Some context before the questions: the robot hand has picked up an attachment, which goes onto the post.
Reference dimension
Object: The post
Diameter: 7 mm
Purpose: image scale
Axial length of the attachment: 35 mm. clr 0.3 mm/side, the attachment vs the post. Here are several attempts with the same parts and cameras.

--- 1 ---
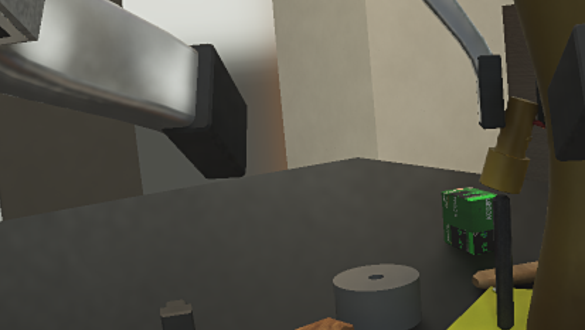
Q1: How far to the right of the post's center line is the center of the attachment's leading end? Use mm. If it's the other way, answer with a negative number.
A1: -0.3
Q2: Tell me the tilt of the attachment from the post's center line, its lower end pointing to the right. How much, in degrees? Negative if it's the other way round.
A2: -19
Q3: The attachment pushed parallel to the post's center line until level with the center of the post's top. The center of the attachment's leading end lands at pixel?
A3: (500, 194)

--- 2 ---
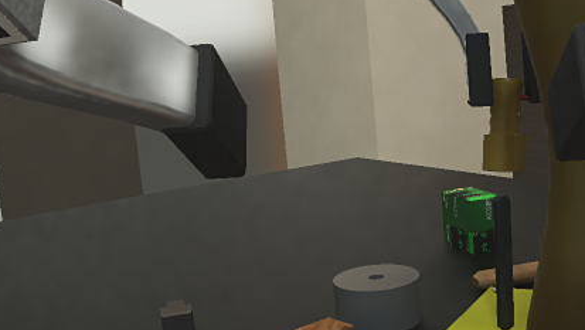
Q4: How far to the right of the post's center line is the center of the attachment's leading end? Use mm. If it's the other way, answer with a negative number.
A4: 1.7
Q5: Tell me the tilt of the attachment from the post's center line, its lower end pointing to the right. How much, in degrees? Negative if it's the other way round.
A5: -5
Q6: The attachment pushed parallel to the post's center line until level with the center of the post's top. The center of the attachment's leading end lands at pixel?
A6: (505, 195)

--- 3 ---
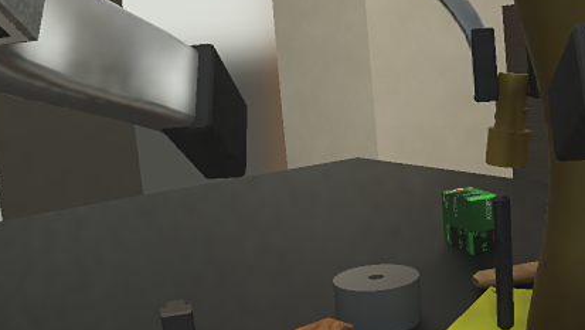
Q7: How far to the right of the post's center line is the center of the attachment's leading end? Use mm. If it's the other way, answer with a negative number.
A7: 2.8
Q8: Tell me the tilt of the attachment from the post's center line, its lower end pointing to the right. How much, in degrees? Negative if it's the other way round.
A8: -8
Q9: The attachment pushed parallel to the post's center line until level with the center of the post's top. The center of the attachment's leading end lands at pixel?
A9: (508, 193)

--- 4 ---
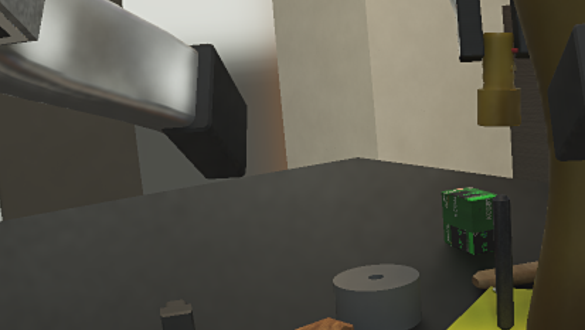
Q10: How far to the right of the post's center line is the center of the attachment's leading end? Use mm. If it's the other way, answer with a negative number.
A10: 0.9
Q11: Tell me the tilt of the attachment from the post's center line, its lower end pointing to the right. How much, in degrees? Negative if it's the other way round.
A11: -3
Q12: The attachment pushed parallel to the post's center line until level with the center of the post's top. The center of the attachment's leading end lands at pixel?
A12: (503, 194)

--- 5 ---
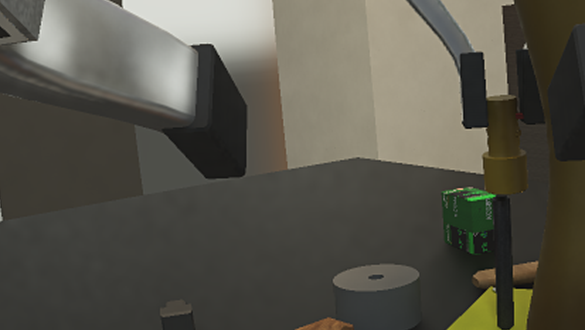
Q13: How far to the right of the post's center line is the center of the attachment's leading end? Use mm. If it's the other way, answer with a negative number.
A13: 2.3
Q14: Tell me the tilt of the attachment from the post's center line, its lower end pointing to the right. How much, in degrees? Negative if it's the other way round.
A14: 0
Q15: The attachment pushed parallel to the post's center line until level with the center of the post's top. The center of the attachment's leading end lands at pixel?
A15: (506, 196)

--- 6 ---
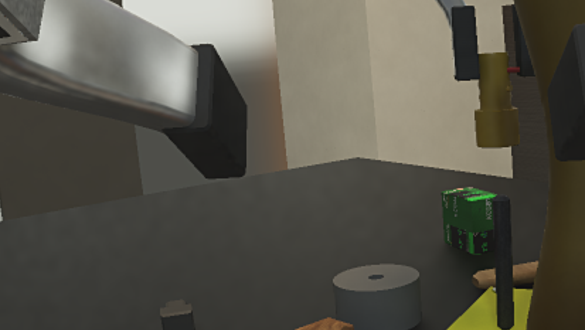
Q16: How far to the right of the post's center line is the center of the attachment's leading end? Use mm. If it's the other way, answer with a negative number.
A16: 0.0
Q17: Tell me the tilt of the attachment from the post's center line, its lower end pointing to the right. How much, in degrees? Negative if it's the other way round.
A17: 0
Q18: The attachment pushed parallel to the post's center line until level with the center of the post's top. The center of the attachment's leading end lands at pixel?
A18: (500, 195)

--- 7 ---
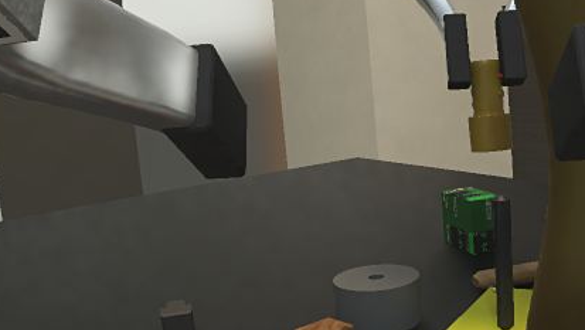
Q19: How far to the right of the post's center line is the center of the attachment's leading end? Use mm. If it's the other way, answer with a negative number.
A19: -2.4
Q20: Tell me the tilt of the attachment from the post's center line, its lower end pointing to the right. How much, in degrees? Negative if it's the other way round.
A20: 2
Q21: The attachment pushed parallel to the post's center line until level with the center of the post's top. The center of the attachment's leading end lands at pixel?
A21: (494, 191)

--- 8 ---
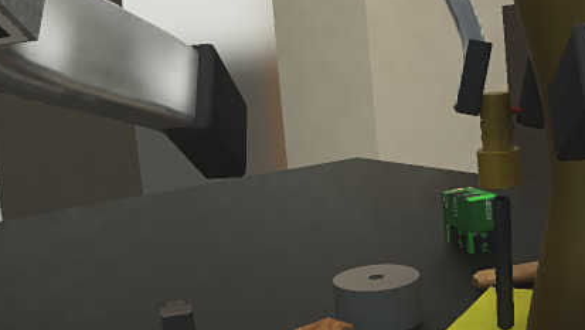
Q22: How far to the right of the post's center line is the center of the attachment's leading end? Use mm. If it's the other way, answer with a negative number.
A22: 0.2
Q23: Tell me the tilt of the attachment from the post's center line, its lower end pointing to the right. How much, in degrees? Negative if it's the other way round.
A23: 1
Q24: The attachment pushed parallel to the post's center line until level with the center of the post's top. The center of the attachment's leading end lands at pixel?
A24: (501, 196)
